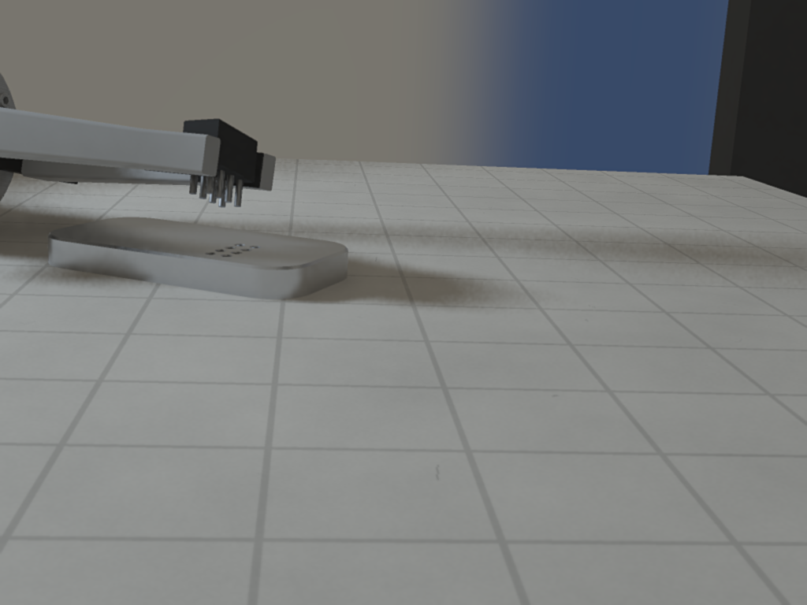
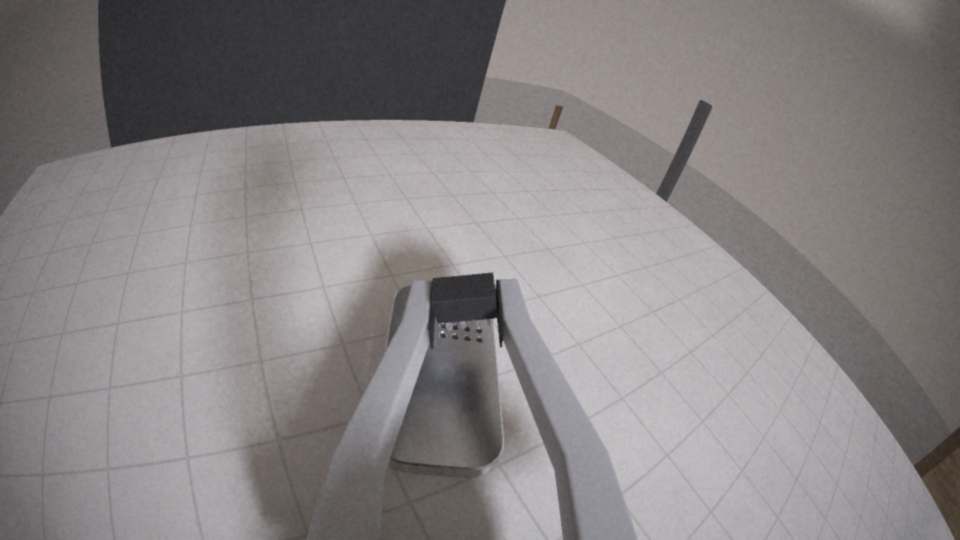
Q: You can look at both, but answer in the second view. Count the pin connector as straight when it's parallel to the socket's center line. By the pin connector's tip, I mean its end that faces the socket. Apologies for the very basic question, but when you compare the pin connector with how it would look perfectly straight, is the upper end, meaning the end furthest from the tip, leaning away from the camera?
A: No
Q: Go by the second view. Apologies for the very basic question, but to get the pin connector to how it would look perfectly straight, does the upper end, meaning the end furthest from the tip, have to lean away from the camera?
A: Yes
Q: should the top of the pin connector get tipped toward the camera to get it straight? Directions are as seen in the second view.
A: no
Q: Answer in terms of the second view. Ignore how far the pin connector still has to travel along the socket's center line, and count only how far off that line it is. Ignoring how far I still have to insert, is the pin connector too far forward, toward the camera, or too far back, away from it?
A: It's too far forward.
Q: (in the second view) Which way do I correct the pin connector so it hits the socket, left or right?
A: left
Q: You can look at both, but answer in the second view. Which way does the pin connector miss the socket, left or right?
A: right
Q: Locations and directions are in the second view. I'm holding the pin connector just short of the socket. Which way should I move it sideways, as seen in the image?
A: Left.
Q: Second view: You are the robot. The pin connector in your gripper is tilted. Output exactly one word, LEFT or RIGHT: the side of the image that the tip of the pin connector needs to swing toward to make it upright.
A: LEFT
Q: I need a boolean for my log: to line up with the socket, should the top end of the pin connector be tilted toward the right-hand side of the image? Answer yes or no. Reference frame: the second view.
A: yes
